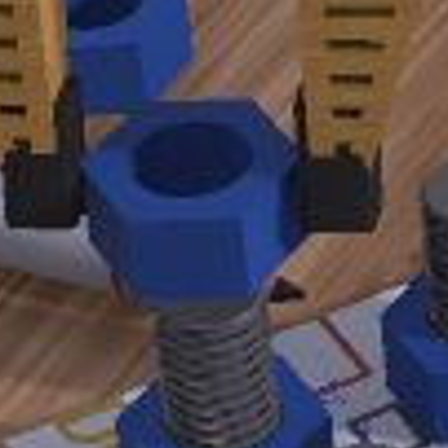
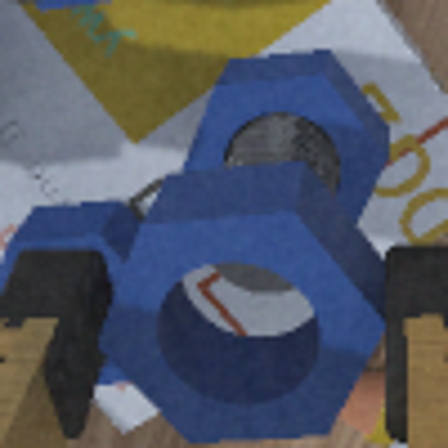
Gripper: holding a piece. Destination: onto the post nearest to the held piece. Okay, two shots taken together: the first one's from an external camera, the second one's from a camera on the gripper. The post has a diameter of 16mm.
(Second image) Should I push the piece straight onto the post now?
Yes. It's lined up and straight, so slide it straight on.
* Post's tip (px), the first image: (206, 290)
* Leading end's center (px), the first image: (200, 239)
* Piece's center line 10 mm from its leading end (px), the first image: (193, 180)
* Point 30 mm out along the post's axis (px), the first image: (184, 113)
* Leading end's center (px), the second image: (254, 273)
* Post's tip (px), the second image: (263, 238)
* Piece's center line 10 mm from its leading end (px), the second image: (242, 318)
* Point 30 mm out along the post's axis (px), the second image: (227, 378)
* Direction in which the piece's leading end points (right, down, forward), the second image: [0.03, -0.38, 0.93]
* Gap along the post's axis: 8.8 mm
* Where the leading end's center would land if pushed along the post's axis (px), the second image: (263, 238)
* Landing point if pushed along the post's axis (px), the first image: (207, 290)
